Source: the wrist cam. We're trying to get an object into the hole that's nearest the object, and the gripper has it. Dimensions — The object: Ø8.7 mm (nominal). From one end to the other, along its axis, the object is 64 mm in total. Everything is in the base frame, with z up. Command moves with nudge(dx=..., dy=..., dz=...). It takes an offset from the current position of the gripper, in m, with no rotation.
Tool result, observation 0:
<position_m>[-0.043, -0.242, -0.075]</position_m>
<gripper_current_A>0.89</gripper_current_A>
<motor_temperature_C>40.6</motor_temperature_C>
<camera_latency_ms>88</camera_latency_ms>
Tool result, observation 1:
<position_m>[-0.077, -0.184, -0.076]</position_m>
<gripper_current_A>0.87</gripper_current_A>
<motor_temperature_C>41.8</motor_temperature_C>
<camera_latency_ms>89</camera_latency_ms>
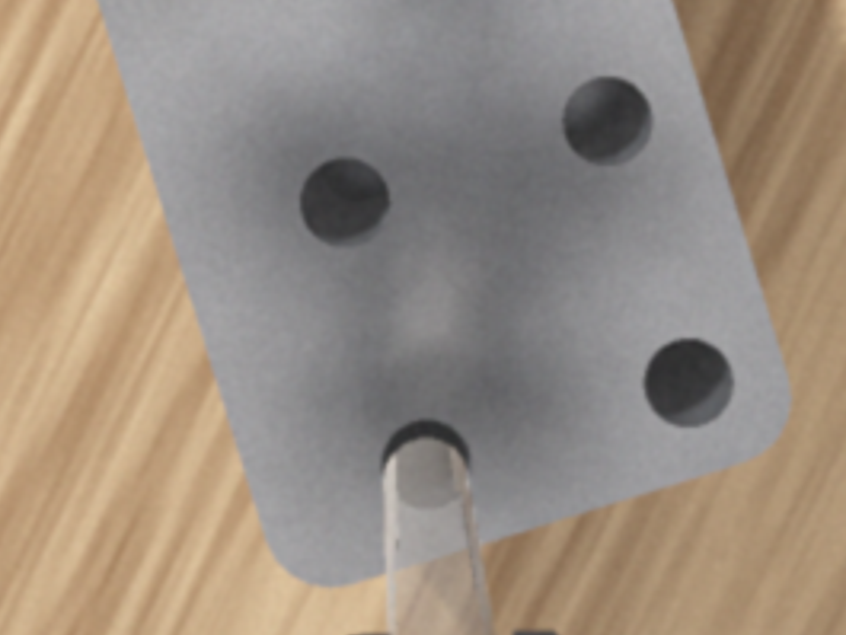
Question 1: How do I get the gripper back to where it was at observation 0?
nudge(dx=0.034, dy=-0.058, dz=0.001)
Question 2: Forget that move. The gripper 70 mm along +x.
nudge(dx=0.070, dy=0.000, dz=0.000)
